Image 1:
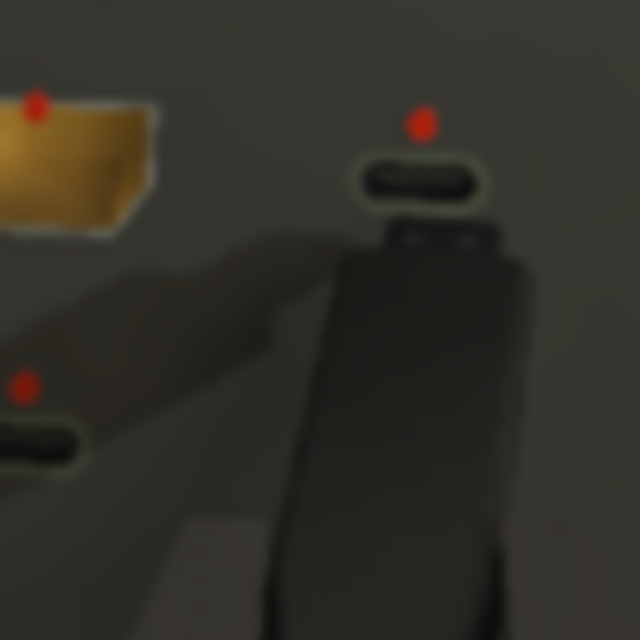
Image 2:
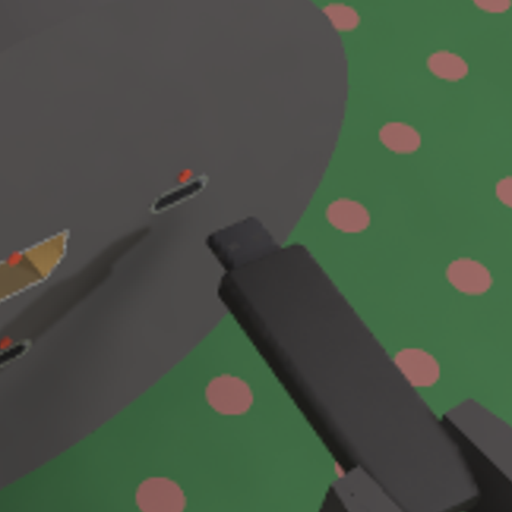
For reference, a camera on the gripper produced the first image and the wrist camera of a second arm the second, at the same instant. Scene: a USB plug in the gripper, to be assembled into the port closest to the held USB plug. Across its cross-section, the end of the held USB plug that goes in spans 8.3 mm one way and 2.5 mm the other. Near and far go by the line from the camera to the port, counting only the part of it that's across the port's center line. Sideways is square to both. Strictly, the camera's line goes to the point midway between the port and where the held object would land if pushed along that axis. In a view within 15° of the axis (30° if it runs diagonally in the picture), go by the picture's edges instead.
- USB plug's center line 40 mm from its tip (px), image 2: [408, 468]
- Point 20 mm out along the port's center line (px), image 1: [422, 337]
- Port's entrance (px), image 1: [419, 182]
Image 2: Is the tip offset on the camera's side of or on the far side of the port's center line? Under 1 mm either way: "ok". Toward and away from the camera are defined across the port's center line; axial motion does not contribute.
ok
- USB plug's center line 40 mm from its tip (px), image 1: [381, 608]
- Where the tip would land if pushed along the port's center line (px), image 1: [442, 167]
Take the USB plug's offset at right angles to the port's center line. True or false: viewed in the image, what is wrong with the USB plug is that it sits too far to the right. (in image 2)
True
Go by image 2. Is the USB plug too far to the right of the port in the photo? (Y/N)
Y
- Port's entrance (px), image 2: [179, 194]
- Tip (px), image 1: [445, 233]
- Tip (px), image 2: [231, 229]
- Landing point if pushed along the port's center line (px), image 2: [189, 184]
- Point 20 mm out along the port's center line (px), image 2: [271, 295]
